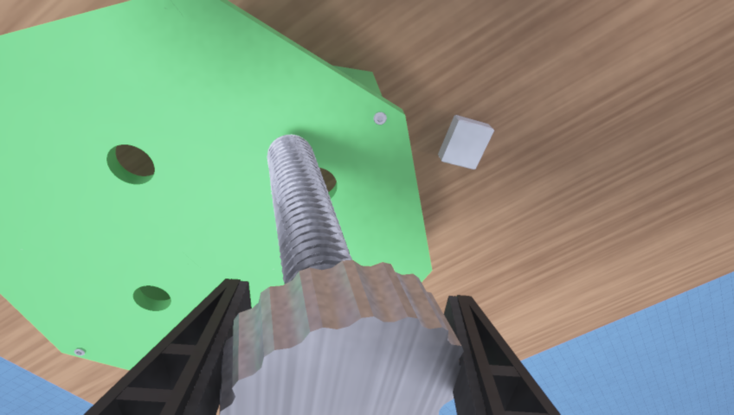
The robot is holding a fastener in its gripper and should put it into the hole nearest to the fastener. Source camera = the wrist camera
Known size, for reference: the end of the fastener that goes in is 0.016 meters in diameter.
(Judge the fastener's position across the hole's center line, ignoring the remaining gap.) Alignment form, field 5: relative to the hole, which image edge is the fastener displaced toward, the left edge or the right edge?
Left edge

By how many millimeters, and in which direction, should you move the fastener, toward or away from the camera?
15 mm away from the camera

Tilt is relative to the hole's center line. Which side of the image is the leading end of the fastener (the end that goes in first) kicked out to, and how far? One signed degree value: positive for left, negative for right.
11°
